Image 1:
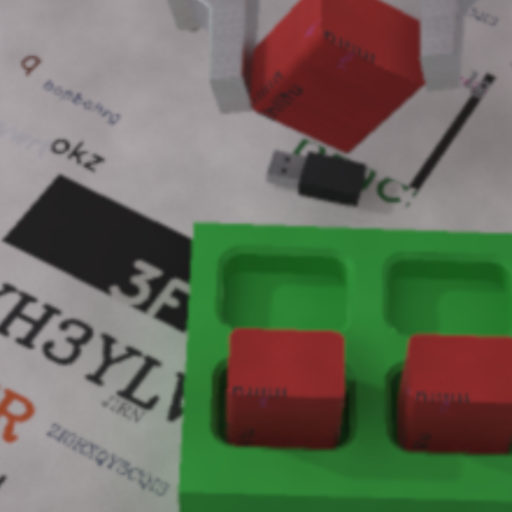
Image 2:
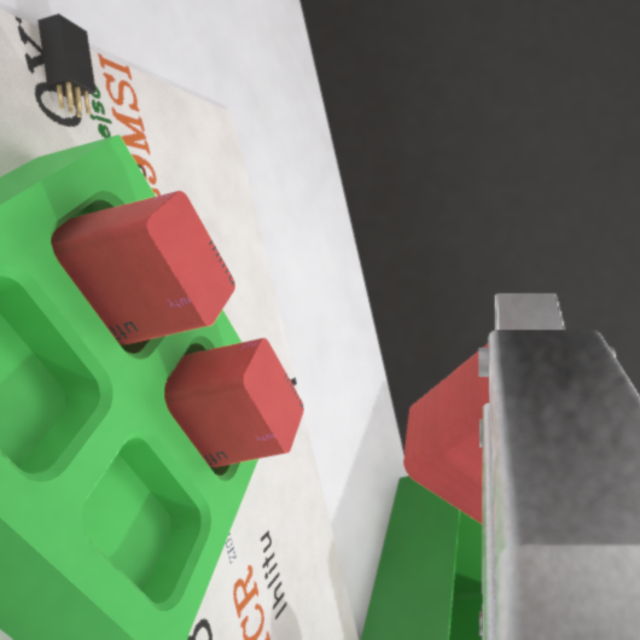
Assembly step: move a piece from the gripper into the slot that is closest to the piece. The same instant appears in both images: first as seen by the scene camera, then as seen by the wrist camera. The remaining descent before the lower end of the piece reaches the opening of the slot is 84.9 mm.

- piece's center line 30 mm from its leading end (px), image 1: (365, 39)
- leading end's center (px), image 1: (302, 101)
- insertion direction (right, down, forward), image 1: [-0.06, 0.55, 0.83]
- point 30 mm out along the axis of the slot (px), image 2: (258, 500)
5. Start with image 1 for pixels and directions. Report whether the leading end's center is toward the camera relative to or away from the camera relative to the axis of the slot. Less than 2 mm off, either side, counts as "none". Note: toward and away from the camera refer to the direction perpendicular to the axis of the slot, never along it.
away
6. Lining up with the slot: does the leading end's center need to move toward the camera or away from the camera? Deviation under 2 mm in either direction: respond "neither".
toward
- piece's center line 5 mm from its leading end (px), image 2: (472, 459)
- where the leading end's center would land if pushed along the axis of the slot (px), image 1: (289, 281)
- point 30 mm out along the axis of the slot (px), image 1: (289, 231)
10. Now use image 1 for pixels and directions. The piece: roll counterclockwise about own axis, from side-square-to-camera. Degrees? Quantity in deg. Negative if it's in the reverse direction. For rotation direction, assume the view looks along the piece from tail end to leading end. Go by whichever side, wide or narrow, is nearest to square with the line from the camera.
31
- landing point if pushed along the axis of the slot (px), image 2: (148, 524)
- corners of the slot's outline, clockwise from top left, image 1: (224, 249), (348, 253), (349, 329), (220, 325)
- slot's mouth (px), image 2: (155, 518)
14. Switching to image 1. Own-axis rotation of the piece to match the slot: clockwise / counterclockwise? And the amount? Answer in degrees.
counterclockwise, 1°
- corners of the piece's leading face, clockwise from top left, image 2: (410, 400), (502, 466), (508, 542), (401, 472)
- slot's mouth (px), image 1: (285, 288)
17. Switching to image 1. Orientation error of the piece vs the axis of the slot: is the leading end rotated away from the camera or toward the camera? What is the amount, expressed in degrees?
away, 1°
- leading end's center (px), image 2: (458, 469)
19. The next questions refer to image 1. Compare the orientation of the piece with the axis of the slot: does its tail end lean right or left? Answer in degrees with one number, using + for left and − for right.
-31
